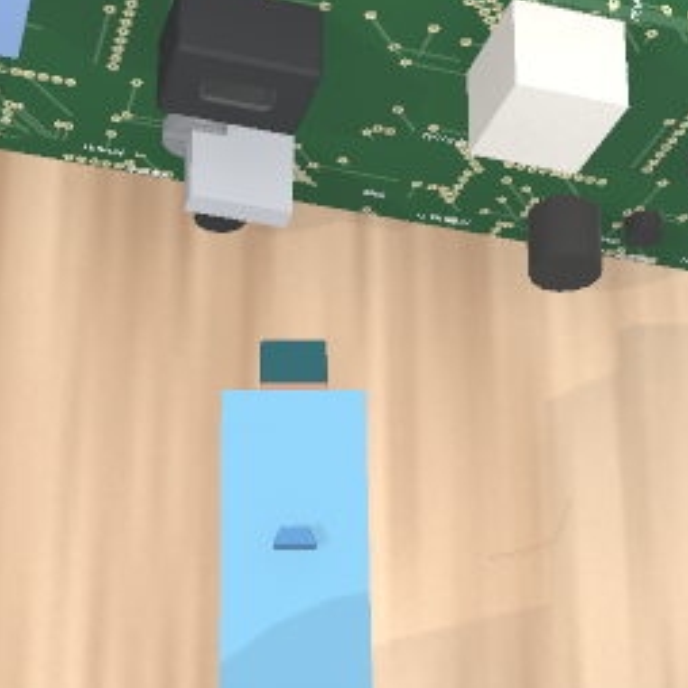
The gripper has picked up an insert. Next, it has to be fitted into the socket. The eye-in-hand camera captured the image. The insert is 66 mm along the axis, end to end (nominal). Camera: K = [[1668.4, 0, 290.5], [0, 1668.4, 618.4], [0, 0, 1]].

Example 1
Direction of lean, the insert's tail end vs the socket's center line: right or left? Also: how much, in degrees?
right, 1 deg
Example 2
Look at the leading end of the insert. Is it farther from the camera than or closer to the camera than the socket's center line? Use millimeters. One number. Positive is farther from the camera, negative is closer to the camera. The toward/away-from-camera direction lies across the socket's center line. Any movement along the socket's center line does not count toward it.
-2.8
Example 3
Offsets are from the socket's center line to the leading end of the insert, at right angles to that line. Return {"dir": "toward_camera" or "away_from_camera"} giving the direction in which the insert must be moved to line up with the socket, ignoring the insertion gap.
{"dir": "away_from_camera"}
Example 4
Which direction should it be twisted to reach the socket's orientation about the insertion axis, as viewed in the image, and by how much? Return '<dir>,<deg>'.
clockwise,16
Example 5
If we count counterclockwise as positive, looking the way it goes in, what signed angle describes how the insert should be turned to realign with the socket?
-16°
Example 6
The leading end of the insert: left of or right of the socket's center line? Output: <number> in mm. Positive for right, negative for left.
4.8
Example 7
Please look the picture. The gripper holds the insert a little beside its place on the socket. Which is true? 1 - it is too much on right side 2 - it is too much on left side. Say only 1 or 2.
1
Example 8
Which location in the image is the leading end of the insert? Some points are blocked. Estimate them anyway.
(293, 344)
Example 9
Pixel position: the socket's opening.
(237, 94)
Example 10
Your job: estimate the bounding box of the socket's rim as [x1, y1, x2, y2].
[200, 79, 275, 110]
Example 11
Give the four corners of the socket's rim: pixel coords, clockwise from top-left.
(207, 79), (275, 92), (267, 110), (200, 97)
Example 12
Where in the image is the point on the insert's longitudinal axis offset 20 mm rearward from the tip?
(295, 593)
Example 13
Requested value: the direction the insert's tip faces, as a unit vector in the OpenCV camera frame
[-0.01, -0.95, 0.30]
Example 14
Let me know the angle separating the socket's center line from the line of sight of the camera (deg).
53 deg
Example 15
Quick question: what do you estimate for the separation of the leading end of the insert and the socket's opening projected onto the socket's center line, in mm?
24.6 mm
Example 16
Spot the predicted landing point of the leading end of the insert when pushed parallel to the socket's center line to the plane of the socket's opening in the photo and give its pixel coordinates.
(297, 74)
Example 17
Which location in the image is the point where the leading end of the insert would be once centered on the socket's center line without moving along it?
(229, 360)
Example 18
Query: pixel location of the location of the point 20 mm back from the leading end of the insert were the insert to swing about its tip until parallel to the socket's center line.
(289, 591)
